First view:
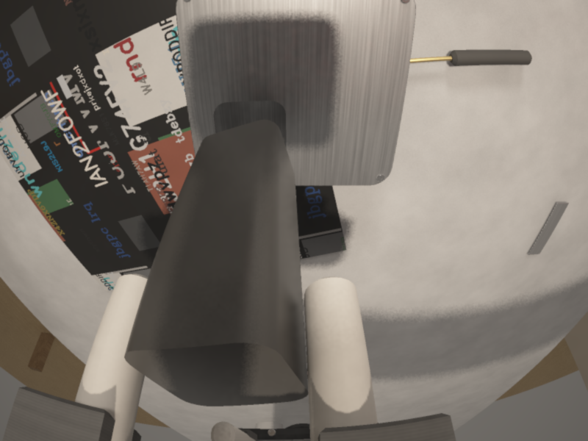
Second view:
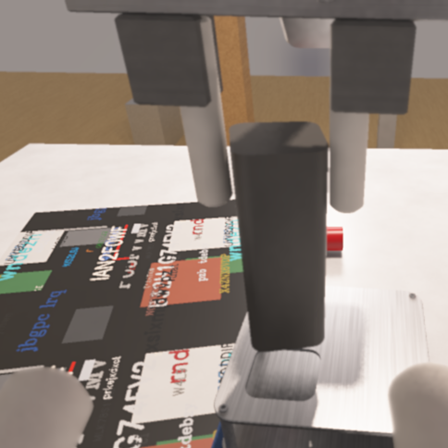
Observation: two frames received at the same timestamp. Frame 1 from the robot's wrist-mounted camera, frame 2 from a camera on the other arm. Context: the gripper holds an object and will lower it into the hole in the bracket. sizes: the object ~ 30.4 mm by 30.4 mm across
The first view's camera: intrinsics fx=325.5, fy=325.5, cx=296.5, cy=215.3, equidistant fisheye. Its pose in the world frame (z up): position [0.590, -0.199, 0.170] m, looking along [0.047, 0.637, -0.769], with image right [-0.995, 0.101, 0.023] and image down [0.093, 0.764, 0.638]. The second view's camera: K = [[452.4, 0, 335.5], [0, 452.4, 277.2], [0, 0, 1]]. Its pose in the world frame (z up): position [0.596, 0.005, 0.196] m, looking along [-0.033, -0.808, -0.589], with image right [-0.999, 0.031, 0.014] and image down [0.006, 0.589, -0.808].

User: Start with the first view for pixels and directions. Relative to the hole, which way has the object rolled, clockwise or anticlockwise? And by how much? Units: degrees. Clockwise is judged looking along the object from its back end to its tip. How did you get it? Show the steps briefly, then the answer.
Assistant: Across its tip, its midline runs from [211, 173] to [287, 152]
Matched to the hole, that would run from [208, 164] to [289, 162]
So it's rolled about 15° anticlockwise
=> anticlockwise, 15°

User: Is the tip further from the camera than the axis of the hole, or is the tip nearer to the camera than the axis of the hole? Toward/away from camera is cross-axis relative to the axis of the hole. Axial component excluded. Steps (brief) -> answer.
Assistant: The first view: tip at [248, 163], hole at [250, 134]
The second view: tip at [285, 324], hole at [284, 372]
Let g be the gap along the axis, d the offset away from the first view's camera, and s the offset to the right in the first view
s ≈ 1.5 mm
In the first view it looks 10.6 mm out along the axis: 0.44 g + 0.9 d - 0.01 s = 10.6
In the second view it looks 19.8 mm out along the axis: 0.67 g - 0.65 d - 0.34 s = 19.8
Solving: g = 28.3 mm, d = -2.1 mm
=> nearer

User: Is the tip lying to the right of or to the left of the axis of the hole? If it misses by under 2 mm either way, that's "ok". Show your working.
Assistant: Tip at [248, 163], hole at [250, 134]
Gap along the axis ≈ 28.2 mm
Pushed straight in, it lands at [254, 131]
Its miss has a component of 3.4 px to the right
Scale that way ≈ 2.23 px/mm
Offset = 3.4 / 2.23 = 1.5 mm
=> ok

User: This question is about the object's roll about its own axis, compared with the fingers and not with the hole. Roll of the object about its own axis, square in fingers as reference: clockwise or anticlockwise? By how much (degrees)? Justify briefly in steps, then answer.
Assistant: Across its tip, its midline runs from [211, 173] to [287, 152]
Square in the fingers, that would run from [208, 164] to [289, 162]
So it's rolled about 15° anticlockwise
=> anticlockwise, 15°
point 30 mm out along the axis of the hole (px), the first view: [242, 169]
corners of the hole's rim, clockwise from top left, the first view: [212, 102], [285, 100], [286, 164], [219, 165]
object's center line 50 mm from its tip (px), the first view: [233, 264]
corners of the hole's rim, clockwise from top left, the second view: [257, 345], [322, 349], [314, 402], [241, 397]
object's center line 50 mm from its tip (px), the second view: [281, 221]
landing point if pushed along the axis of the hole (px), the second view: [289, 369]

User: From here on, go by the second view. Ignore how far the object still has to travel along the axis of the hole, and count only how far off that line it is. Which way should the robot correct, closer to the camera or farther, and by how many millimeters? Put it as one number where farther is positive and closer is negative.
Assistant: -1.1 mm

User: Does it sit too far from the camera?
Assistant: Yes.
